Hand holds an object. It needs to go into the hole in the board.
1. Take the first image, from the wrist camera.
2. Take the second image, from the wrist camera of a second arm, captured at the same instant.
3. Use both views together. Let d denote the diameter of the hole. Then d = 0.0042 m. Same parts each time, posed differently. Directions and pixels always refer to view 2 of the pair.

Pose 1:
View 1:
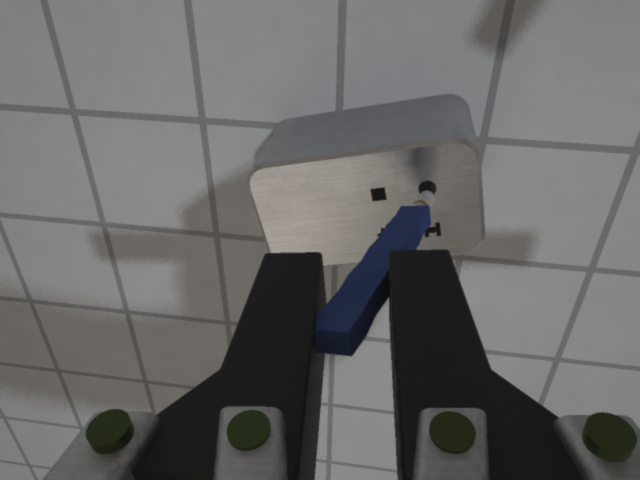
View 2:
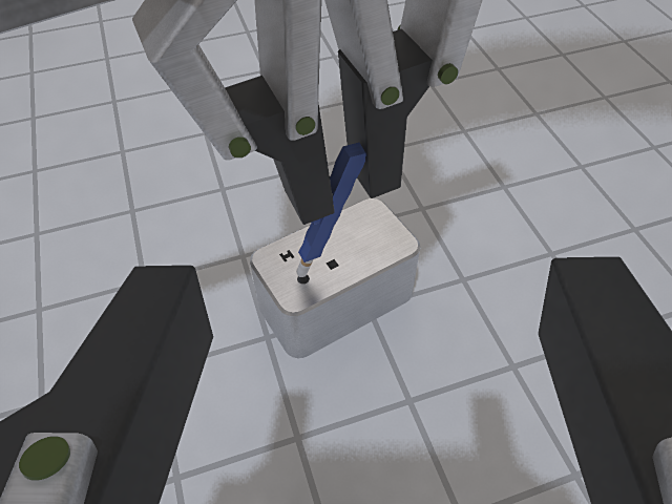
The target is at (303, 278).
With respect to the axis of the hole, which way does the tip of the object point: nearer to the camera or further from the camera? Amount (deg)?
5° further
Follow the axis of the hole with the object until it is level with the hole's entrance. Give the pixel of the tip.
(300, 275)

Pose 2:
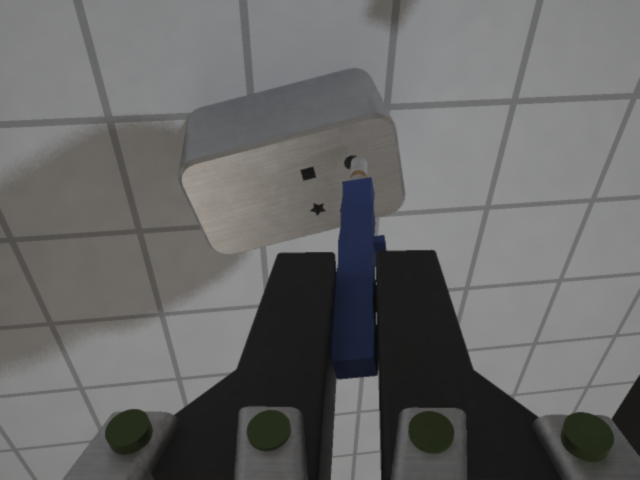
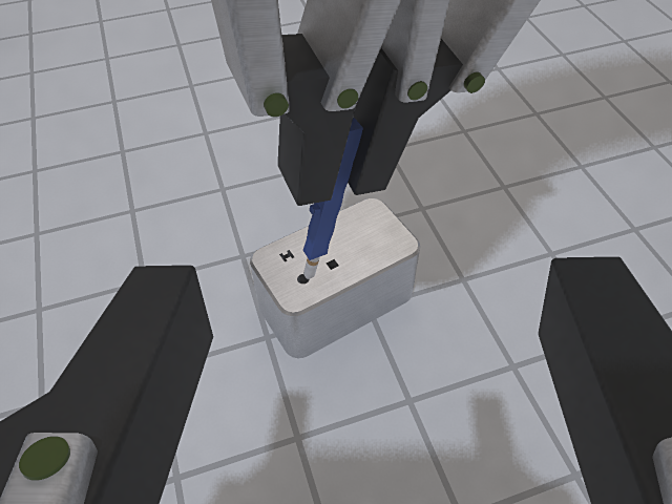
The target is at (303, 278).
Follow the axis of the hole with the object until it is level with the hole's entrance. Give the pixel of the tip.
(309, 293)

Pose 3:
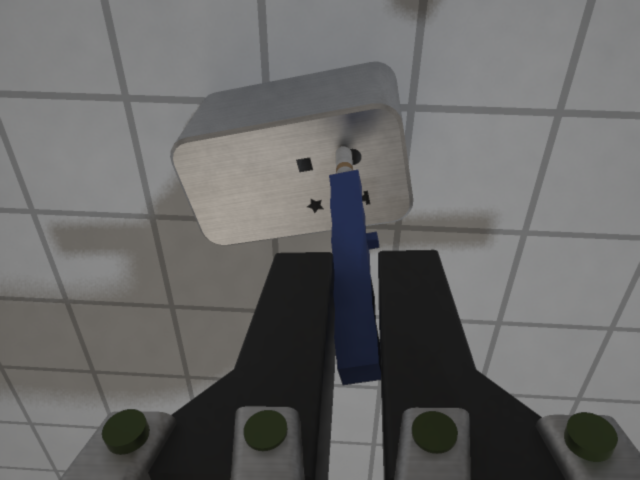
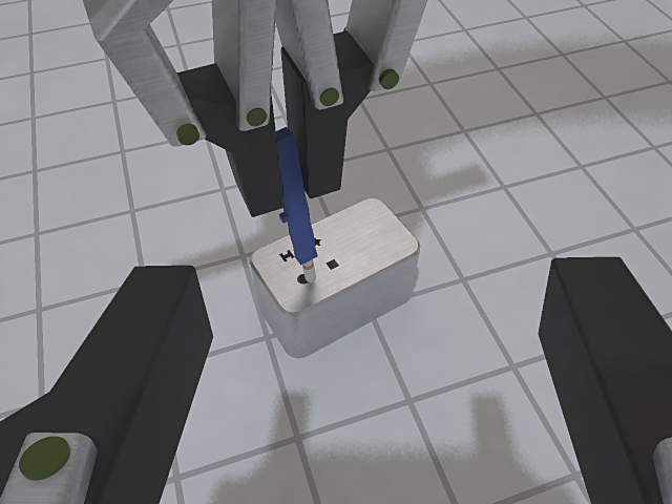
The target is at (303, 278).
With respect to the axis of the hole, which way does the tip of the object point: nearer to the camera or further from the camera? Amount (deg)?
2° nearer
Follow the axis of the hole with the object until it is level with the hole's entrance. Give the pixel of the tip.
(311, 281)

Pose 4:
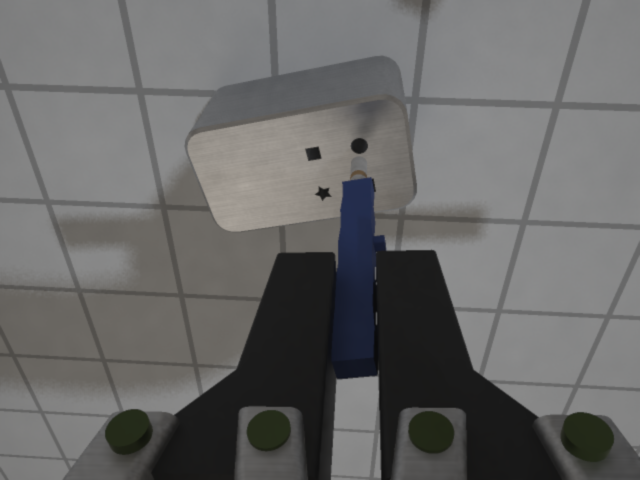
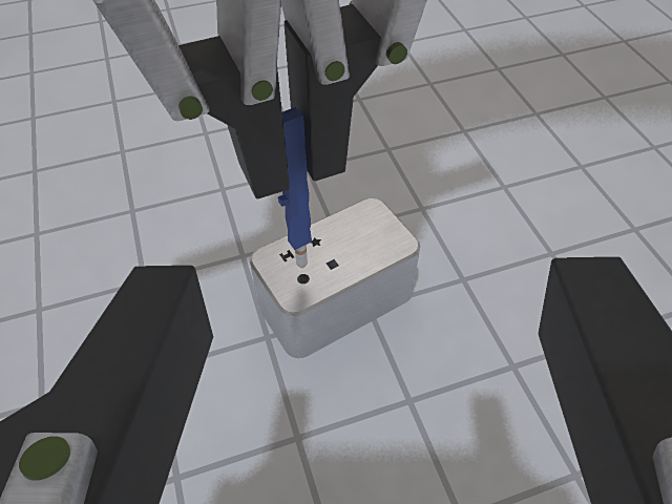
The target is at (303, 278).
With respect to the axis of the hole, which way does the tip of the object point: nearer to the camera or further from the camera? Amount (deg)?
0°
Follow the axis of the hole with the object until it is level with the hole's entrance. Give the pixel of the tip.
(303, 278)

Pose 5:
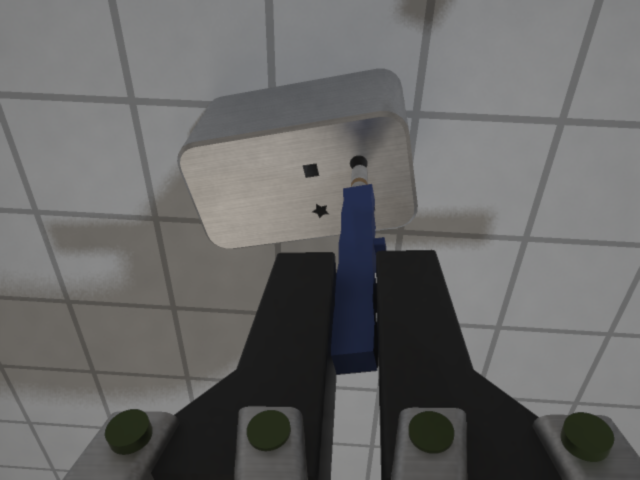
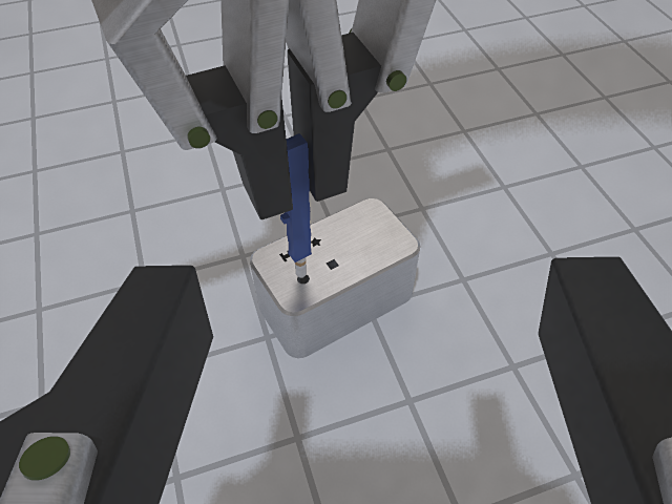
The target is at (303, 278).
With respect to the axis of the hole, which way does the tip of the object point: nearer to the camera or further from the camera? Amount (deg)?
3° further
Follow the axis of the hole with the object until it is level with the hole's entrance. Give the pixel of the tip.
(301, 276)

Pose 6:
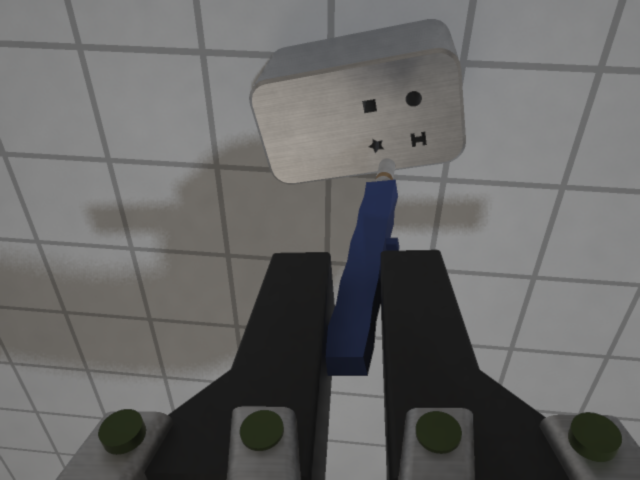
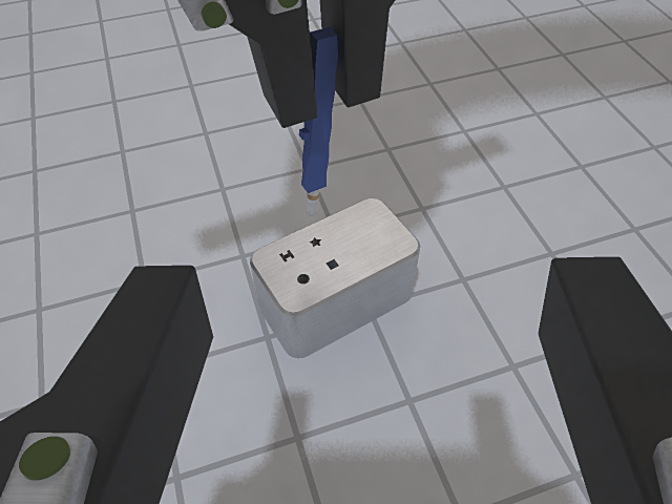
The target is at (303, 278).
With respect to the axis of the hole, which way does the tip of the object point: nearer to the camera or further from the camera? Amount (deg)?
1° nearer
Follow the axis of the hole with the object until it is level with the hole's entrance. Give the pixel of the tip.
(314, 259)
